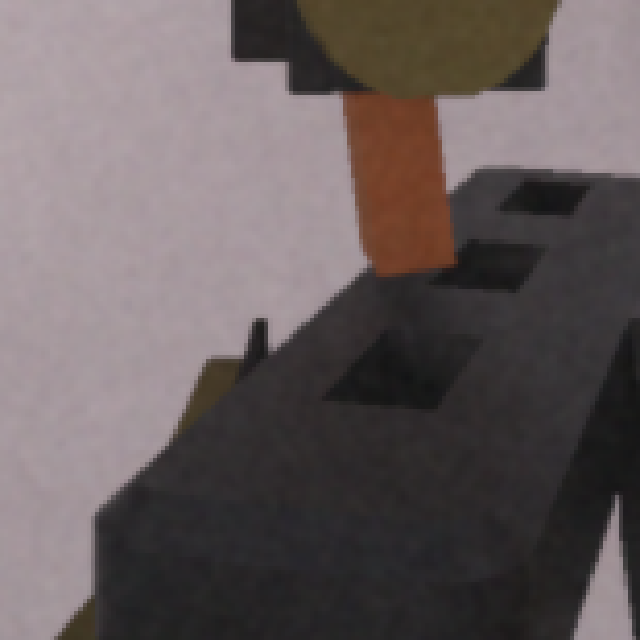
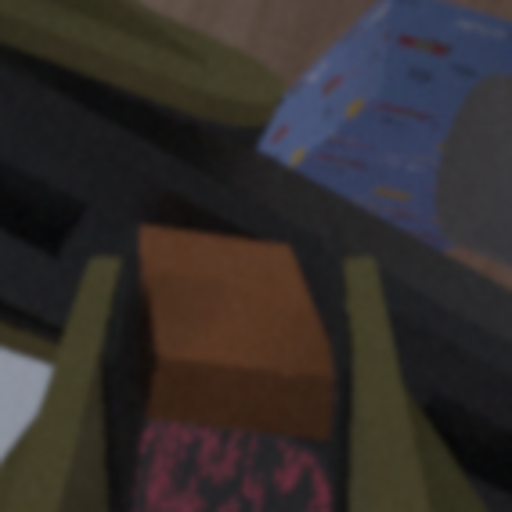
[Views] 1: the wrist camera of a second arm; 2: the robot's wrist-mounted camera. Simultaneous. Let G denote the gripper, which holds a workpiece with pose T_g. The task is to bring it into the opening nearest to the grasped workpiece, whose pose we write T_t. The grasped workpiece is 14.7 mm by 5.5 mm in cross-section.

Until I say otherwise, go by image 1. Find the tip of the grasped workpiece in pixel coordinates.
[406, 257]

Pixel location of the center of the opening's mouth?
[491, 264]

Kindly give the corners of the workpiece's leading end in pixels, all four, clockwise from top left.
[361, 249], [430, 239], [456, 266], [378, 277]

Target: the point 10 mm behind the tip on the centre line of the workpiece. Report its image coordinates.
[389, 123]

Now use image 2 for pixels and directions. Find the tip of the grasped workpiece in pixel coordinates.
[210, 261]

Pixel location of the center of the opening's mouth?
[250, 326]

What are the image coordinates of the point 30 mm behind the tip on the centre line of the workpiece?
[243, 395]

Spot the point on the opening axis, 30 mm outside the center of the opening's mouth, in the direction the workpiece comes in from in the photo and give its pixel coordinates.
[245, 506]

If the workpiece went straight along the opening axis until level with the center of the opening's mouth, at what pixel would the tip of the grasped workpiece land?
[210, 253]

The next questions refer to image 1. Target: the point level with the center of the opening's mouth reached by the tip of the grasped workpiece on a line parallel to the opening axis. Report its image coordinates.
[405, 282]

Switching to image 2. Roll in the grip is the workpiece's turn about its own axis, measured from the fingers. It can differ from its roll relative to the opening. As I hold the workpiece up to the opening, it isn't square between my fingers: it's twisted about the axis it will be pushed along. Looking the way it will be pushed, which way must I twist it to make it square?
Counterclockwise

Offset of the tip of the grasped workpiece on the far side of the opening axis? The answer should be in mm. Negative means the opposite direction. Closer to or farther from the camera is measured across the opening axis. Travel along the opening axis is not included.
-8.0

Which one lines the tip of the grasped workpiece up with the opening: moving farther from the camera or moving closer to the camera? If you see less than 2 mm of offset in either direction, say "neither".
farther

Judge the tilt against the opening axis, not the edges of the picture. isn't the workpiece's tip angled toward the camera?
no

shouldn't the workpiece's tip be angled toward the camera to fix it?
yes

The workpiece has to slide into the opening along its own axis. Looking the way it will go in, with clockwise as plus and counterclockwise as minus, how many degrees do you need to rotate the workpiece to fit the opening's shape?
+20°

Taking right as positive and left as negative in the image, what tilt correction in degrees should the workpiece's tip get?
7°

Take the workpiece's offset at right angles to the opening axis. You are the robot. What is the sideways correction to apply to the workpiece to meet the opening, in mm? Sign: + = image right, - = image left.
+4.2 mm

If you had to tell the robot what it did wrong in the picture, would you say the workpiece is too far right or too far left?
I'd say it's too far left.
